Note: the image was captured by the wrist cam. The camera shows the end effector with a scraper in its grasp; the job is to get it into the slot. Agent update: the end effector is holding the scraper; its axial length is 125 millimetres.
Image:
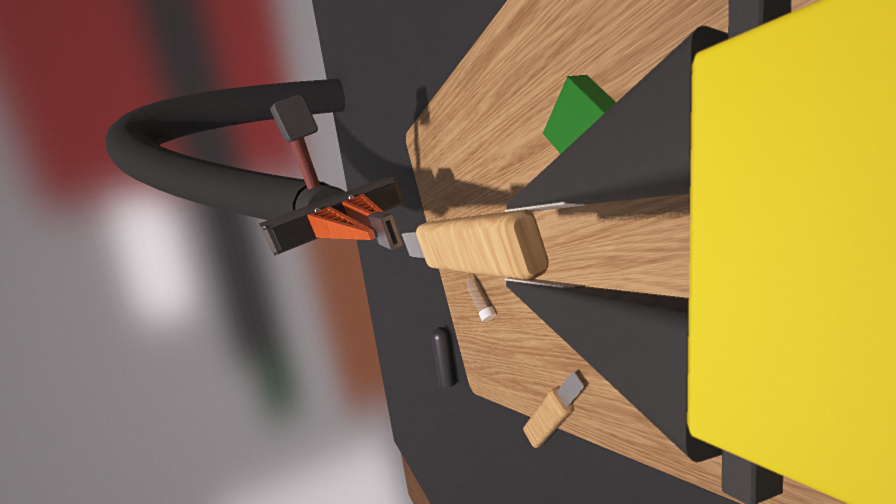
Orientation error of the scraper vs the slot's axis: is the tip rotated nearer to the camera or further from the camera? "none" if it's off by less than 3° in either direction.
further

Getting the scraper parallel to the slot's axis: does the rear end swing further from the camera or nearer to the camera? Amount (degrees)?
further, 6°

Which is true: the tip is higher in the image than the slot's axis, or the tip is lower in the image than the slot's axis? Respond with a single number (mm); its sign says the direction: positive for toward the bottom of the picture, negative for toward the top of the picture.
4

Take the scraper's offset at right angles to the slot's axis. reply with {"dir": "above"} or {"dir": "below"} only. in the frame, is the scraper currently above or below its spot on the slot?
{"dir": "below"}

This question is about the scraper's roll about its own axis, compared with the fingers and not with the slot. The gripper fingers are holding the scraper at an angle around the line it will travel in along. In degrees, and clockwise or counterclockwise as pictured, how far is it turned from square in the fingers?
22 degrees, counterclockwise

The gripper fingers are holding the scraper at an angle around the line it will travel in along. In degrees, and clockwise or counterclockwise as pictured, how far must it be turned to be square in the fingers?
22 degrees, clockwise

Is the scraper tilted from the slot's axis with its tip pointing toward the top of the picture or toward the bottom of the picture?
down

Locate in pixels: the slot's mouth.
(391, 232)

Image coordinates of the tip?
(406, 244)

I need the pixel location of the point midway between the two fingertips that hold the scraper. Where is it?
(514, 245)

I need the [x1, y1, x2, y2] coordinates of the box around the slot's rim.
[385, 219, 398, 244]

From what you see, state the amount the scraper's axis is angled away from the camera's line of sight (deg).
19°

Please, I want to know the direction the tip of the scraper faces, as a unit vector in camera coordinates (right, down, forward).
[-0.42, -0.02, 0.91]

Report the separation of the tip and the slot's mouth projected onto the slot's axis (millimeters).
27 mm

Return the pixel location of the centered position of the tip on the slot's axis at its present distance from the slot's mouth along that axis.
(407, 237)

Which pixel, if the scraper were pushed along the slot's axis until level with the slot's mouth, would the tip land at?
(390, 238)
